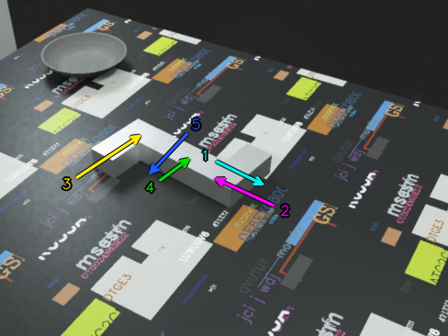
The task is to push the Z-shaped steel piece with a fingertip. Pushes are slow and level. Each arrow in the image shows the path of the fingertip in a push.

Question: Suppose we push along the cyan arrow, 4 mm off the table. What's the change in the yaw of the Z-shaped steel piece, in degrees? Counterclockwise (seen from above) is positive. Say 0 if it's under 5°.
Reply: -13

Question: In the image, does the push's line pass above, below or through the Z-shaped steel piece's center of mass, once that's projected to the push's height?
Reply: Above it

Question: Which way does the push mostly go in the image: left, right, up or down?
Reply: right

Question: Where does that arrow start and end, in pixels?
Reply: From [216, 161] to [262, 184]
